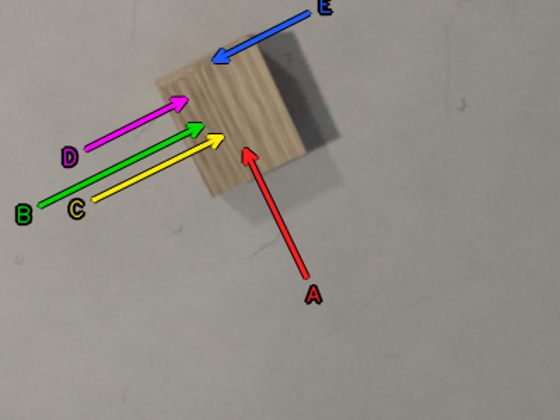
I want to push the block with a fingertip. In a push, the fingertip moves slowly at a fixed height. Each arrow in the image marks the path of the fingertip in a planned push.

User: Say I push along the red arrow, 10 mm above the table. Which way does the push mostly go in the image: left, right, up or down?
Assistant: up

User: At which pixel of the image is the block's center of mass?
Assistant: (229, 116)

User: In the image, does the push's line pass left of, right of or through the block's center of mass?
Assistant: Through it

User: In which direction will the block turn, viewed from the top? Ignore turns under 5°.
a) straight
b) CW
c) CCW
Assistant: a
